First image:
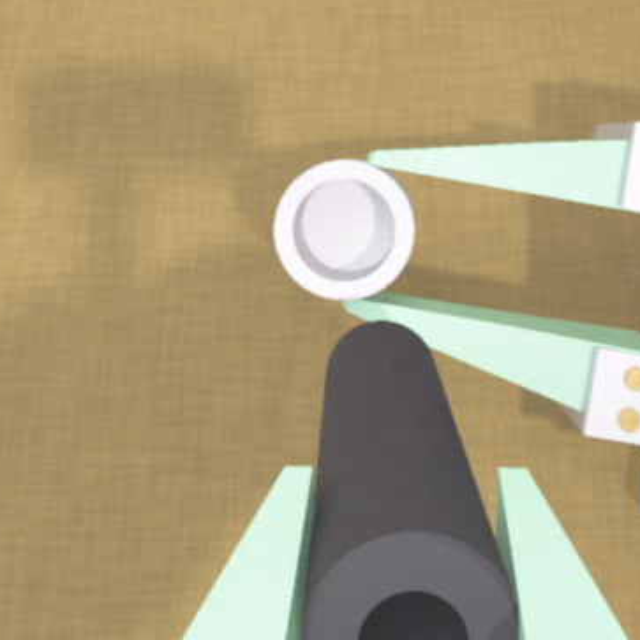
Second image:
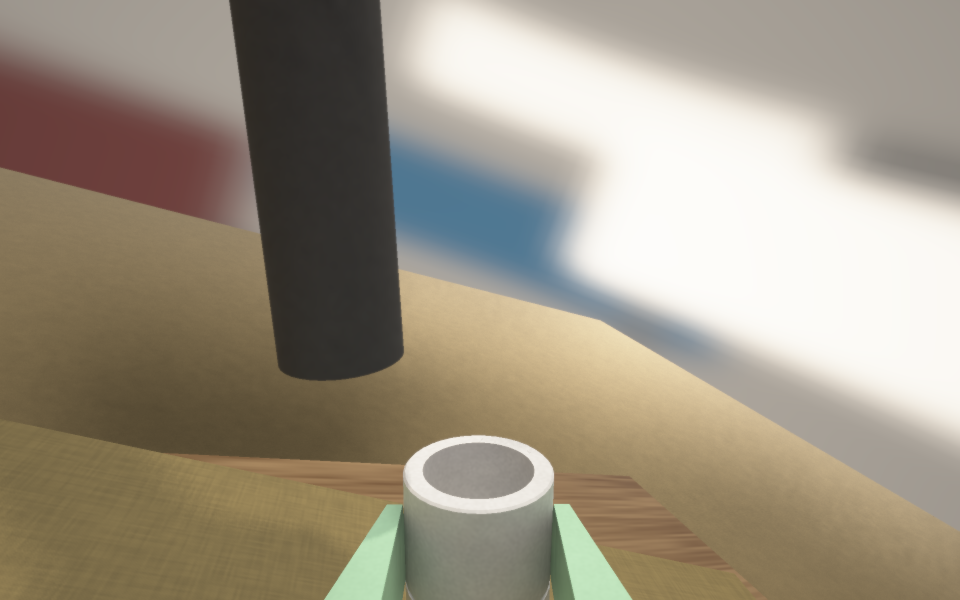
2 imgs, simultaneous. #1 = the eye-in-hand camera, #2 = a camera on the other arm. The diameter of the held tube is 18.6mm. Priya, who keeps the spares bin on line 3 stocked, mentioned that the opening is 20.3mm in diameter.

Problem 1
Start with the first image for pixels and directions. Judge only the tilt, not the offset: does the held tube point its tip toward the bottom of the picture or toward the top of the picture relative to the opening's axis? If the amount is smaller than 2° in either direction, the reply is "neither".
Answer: up

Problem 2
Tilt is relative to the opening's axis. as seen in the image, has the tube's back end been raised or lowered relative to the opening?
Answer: it's been lowered.

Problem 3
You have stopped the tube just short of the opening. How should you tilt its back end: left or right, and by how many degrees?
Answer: Left, 3°

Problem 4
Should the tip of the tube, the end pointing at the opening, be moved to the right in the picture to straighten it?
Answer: Yes

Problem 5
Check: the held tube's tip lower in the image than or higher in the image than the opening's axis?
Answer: lower

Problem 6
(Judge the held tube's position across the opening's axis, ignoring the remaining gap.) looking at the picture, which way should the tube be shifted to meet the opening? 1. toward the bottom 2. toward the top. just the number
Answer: 2
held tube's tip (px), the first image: [381, 375]
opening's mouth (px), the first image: [343, 230]
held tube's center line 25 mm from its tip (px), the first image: [386, 421]
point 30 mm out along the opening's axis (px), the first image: [332, 243]
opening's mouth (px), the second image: [478, 468]
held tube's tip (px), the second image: [342, 355]
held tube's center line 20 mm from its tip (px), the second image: [329, 224]
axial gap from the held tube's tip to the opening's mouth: 25 mm
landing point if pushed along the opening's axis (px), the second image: [349, 504]
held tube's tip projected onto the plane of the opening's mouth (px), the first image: [384, 347]

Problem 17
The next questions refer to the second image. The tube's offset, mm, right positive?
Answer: -22 mm

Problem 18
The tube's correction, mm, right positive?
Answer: 22 mm

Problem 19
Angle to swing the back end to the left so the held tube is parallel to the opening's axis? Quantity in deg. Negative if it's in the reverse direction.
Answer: -2
